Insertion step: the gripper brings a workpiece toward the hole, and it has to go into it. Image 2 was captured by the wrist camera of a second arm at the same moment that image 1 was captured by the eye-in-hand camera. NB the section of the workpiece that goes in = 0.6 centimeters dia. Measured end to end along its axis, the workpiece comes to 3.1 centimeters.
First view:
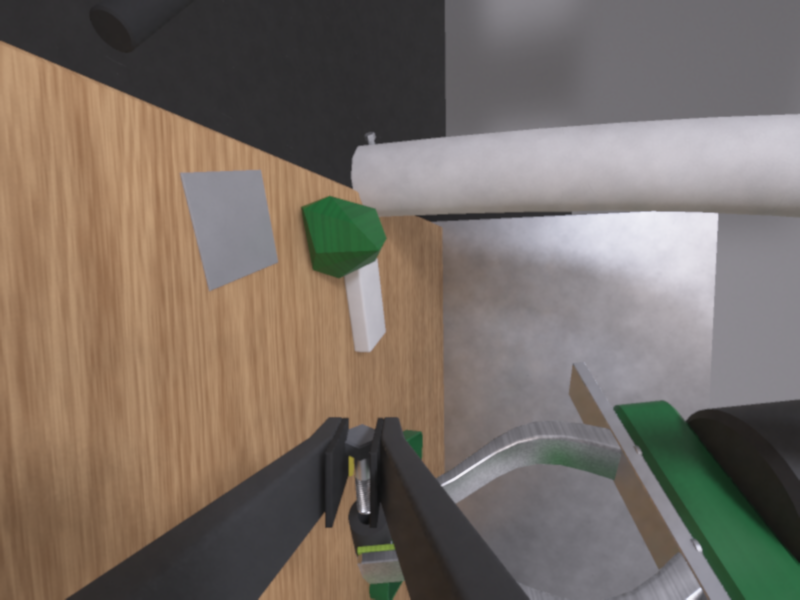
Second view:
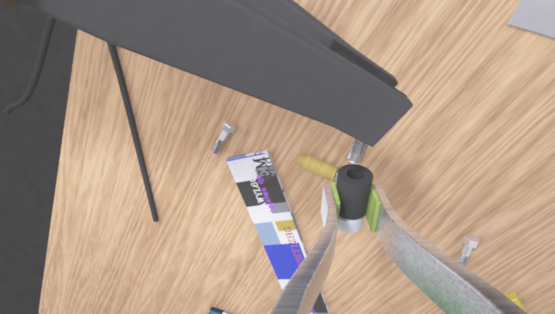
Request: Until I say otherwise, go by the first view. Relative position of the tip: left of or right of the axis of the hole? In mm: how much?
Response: 0 mm
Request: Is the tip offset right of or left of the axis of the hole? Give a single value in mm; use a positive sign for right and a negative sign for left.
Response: 0
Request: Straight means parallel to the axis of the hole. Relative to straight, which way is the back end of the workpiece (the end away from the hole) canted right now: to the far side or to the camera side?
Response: Far side
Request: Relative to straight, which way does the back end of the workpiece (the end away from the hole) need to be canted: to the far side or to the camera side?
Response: Camera side
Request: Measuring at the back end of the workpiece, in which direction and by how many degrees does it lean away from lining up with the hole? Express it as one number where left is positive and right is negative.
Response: -4.0°
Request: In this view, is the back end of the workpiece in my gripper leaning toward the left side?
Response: No
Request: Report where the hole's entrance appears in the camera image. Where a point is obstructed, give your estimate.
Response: (368, 514)
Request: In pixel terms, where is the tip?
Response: (365, 506)
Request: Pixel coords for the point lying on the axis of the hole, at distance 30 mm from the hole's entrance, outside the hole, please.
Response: (359, 461)
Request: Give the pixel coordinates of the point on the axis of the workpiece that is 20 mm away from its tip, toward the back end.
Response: (362, 461)
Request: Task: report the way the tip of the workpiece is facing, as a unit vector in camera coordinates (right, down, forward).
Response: [0.01, 0.93, 0.37]
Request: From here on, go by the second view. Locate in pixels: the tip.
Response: (354, 159)
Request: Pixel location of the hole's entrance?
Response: (355, 174)
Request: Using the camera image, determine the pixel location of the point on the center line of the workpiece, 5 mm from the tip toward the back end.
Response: (358, 149)
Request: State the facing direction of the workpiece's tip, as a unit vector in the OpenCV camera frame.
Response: [-0.17, 0.79, 0.59]
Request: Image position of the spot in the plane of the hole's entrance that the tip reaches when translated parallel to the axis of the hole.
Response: (352, 174)
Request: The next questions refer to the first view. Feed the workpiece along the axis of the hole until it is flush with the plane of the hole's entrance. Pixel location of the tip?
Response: (367, 518)
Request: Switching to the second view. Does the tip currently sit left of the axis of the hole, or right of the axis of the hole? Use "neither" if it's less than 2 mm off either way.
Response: neither
